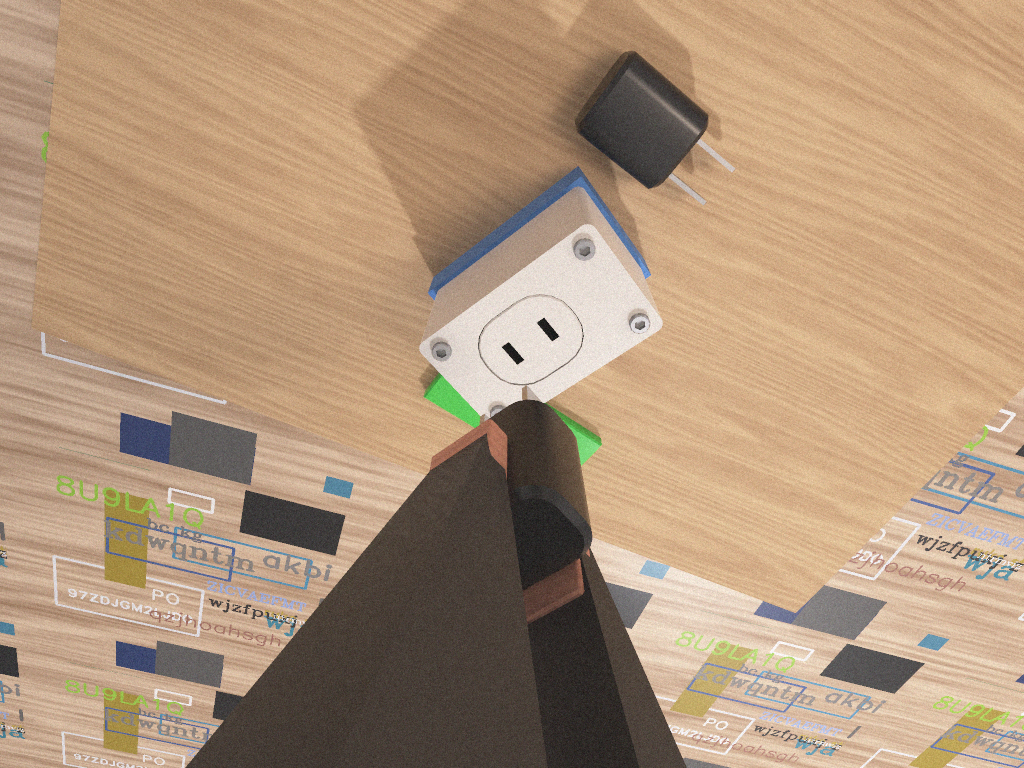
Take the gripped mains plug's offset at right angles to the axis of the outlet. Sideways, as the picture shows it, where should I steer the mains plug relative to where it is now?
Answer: Further right

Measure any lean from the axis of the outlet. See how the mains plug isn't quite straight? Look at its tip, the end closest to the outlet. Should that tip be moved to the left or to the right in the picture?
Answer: Right
